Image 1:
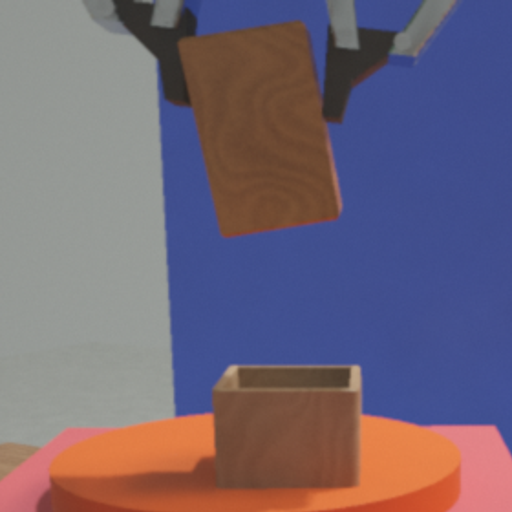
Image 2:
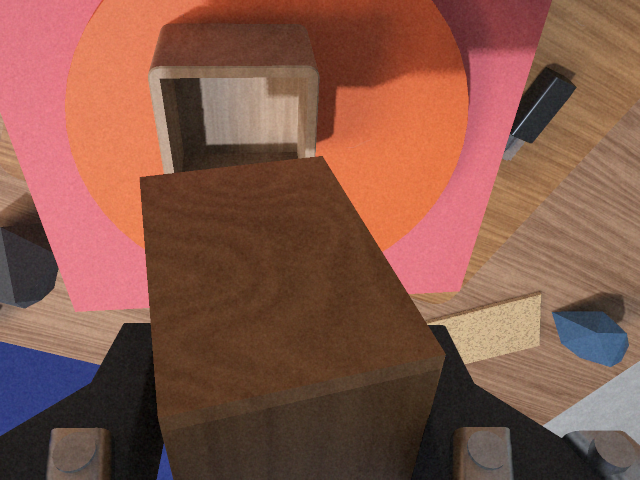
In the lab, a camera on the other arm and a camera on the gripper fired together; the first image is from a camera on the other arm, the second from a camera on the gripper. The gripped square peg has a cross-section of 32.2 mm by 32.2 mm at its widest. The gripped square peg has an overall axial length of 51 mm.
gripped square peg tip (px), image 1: x=285, y=223
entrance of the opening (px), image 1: x=290, y=376
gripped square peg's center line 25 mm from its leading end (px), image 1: x=267, y=132
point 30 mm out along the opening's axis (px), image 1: x=288, y=275
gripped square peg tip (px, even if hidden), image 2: x=238, y=236
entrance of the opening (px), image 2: x=238, y=142
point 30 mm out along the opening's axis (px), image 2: x=239, y=212
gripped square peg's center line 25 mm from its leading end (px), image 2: x=266, y=327
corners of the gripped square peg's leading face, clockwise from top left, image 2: x=146, y=178, x=315, y=158, x=311, y=281, x=170, y=305
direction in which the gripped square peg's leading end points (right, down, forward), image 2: [-0.28, -0.60, 0.75]
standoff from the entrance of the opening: 45.2 mm
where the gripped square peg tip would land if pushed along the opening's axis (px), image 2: x=237, y=121
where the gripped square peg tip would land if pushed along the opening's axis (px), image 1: x=289, y=380
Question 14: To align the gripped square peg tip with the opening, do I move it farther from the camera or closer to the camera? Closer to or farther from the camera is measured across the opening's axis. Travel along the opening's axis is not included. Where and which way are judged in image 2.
farther
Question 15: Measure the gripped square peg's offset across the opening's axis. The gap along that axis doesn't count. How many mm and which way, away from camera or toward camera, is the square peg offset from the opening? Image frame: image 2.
6.0 mm toward the camera.
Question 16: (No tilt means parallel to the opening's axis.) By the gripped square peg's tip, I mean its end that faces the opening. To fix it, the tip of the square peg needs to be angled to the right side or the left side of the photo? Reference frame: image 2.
It needs to be angled to the right side.
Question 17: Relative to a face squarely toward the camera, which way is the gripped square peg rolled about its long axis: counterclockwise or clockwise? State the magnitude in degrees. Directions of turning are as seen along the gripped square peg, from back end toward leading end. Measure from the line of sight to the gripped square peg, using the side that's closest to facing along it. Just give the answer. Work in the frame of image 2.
10° clockwise
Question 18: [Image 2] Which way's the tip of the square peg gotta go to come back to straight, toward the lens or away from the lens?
Toward
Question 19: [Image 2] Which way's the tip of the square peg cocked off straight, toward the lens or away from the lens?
Away
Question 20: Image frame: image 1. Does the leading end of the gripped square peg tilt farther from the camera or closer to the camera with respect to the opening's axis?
farther
